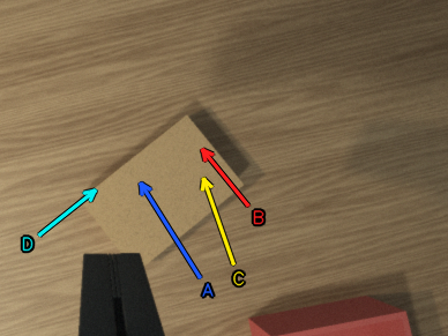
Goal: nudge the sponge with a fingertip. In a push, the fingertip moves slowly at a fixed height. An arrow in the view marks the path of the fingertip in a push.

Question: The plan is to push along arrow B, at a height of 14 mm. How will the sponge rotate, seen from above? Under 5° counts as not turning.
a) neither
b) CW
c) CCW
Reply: c

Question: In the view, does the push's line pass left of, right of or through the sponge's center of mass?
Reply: Right of it

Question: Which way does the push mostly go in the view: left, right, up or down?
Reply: up

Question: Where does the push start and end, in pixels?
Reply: From [247, 205] to [202, 150]
